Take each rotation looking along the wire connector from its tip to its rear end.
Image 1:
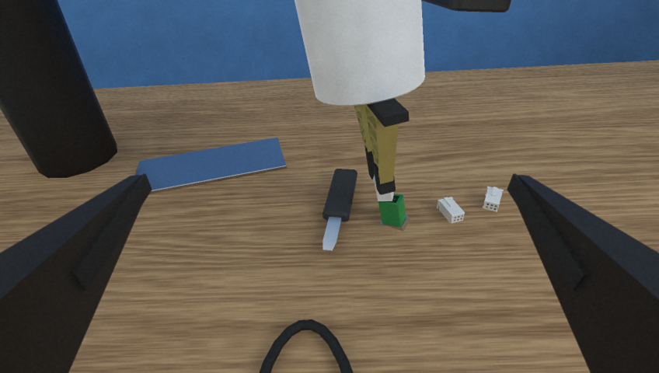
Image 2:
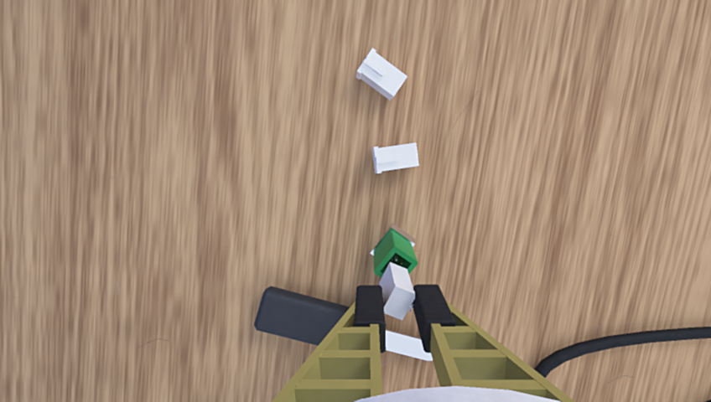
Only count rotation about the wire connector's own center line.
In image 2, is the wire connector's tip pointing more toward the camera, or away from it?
away
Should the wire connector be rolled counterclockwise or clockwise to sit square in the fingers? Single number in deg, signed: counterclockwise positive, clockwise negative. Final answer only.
-26
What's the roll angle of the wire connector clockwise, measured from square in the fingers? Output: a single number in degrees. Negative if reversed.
-26
